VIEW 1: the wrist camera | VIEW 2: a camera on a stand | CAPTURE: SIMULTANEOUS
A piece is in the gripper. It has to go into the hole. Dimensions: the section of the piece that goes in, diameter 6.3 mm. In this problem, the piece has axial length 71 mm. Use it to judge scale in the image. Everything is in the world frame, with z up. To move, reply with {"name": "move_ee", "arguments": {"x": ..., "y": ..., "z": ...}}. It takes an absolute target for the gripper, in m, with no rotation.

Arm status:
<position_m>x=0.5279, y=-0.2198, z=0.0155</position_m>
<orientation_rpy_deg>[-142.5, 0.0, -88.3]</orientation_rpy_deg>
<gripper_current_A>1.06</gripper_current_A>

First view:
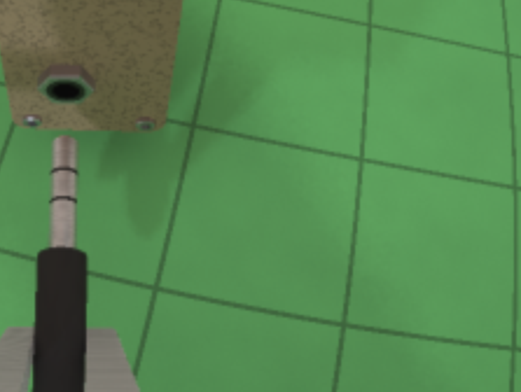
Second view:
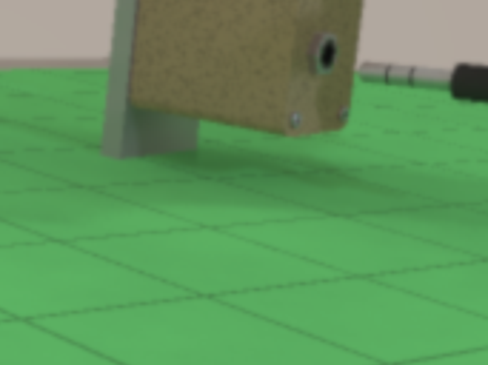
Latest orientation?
[-142.5, 0.0, -88.3]
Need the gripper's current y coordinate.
-0.2198
